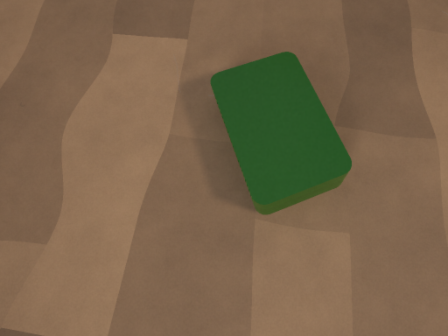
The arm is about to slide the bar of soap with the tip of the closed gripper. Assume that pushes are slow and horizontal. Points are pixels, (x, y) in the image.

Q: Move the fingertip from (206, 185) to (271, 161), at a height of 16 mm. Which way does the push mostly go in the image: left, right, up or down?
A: right

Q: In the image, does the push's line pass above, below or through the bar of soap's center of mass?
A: Below it

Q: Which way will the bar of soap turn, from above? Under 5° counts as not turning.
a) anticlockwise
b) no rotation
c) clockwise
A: a
